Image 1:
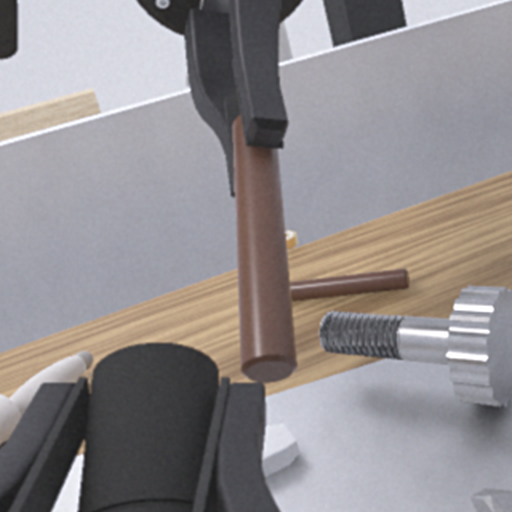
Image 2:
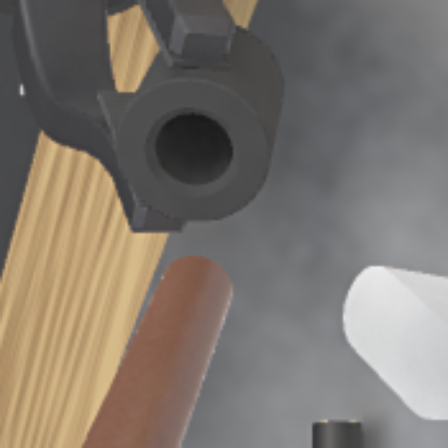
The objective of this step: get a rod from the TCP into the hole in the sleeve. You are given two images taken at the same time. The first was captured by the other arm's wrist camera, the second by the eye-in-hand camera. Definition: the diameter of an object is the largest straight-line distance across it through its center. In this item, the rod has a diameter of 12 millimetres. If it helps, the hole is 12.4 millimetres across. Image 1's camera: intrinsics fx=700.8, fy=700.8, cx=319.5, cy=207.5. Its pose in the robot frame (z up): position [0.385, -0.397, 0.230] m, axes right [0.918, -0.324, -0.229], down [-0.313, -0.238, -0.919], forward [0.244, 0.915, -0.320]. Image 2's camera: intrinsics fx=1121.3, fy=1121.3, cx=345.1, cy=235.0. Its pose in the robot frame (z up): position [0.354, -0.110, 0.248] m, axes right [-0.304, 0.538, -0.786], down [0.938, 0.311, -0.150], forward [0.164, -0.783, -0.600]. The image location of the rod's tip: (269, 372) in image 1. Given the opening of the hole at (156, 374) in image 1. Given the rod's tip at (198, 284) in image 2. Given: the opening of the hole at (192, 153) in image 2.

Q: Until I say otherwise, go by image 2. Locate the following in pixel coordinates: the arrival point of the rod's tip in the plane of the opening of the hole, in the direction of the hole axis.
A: (199, 281)
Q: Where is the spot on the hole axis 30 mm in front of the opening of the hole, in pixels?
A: (161, 238)
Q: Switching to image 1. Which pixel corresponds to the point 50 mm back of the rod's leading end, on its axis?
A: (258, 191)
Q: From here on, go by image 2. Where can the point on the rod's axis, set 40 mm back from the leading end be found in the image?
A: (138, 430)
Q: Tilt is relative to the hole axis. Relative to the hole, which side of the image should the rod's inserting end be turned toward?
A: Left
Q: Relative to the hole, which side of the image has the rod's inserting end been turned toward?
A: Right
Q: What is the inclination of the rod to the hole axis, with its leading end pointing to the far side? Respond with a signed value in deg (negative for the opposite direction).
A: -1
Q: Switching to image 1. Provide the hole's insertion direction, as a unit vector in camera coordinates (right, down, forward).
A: [0.12, 0.73, -0.67]
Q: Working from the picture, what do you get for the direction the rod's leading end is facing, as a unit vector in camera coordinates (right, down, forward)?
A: [0.10, 0.77, -0.63]
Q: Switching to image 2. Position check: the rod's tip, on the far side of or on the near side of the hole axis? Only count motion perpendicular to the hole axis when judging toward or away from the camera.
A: far side
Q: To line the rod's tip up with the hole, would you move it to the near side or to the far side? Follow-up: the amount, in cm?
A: near side, 2.2 cm
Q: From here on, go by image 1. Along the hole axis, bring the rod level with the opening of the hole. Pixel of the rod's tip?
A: (269, 377)
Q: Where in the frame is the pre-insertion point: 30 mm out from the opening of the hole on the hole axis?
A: (161, 257)
